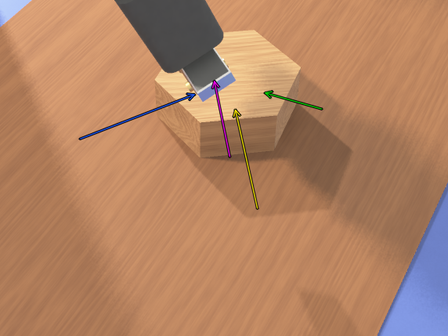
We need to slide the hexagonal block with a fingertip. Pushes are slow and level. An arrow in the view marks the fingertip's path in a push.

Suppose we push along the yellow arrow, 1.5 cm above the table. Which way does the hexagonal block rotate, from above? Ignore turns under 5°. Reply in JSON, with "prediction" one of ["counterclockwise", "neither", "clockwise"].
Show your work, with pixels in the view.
The push goes from (257, 208) to (235, 109).
In the view, it goes mostly up.
The center of mass is at (228, 91). Projected to the push's height, it's at (228, 86).
The push's line passes through the center of mass.
Pushing up, through the center of mass, slides it with almost no turn.
Answer: {"prediction": "neither"}
